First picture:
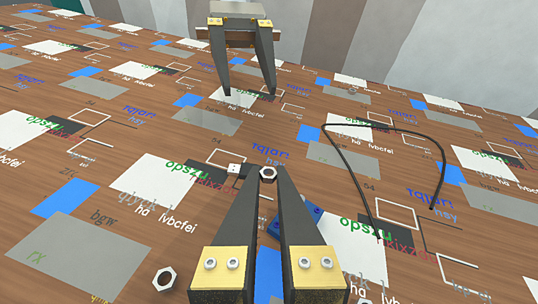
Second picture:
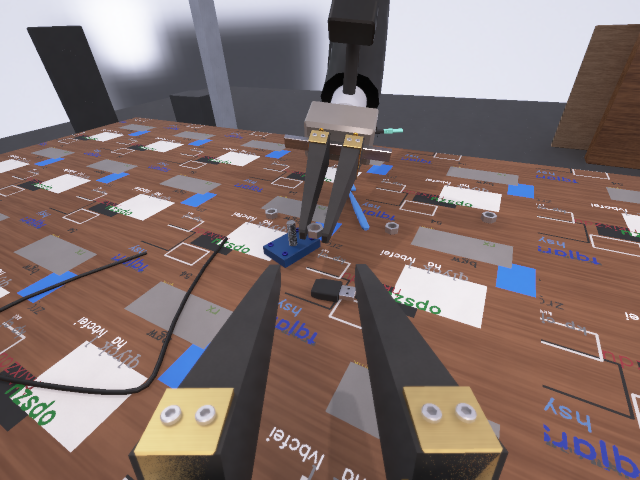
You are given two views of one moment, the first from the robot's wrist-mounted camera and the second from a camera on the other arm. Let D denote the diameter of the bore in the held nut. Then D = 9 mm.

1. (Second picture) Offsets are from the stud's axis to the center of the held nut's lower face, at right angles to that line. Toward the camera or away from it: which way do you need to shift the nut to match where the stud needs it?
Away

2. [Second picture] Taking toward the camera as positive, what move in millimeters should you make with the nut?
-23.7 mm

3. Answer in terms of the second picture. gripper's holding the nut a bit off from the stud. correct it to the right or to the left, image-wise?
to the left

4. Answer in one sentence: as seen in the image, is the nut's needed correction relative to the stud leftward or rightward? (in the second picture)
Its needed correction is leftward.
